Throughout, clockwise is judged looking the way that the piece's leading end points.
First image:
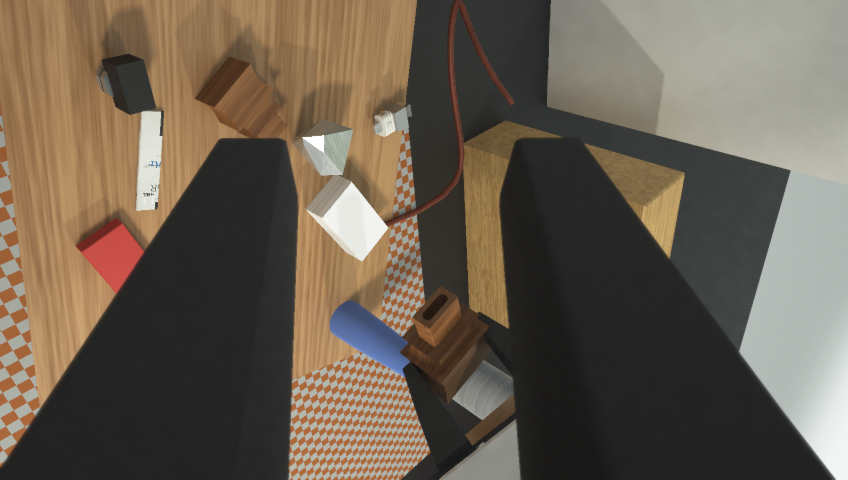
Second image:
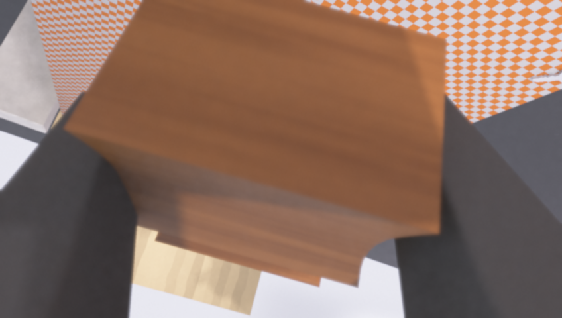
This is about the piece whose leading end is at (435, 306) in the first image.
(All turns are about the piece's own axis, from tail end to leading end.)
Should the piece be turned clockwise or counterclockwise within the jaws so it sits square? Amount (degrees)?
Counterclockwise, 16°

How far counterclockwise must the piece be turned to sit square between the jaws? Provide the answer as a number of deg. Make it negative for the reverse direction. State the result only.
16
